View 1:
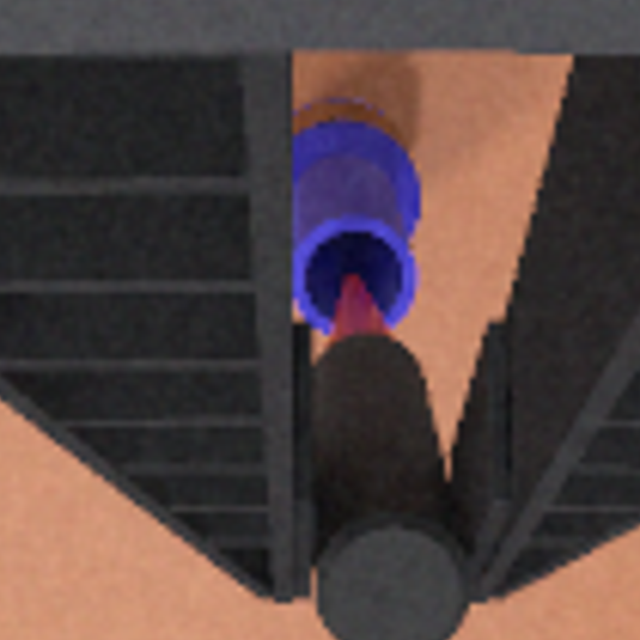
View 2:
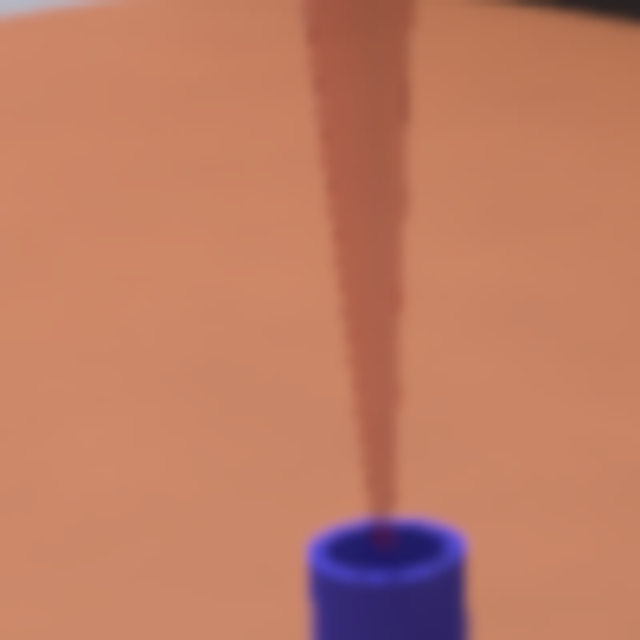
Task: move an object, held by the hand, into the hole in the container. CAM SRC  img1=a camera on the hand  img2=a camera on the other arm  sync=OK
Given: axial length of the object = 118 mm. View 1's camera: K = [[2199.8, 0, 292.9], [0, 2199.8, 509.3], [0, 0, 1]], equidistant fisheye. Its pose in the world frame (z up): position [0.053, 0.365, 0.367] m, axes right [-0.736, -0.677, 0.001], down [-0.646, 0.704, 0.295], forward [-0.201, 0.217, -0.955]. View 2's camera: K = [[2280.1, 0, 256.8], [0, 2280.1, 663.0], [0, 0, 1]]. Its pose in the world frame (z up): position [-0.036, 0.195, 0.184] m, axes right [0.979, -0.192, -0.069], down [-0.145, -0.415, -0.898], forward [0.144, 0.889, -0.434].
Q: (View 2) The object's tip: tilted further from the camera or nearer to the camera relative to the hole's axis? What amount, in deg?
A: 0°
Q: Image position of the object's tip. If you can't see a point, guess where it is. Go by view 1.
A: (352, 282)
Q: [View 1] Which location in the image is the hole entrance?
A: (353, 278)
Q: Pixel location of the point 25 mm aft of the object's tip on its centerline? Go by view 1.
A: (358, 324)
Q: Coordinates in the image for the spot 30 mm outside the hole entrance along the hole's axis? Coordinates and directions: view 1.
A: (361, 330)
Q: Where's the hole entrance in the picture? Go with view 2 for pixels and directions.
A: (386, 548)
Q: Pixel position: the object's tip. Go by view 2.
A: (383, 545)
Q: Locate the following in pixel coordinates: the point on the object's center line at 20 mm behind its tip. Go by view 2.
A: (374, 353)
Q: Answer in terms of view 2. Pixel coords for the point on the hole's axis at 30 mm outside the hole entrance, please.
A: (371, 253)
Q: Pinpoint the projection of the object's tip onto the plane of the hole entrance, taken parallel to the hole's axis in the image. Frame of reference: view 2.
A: (383, 546)
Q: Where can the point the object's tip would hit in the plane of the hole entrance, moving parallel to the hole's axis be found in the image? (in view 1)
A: (352, 281)
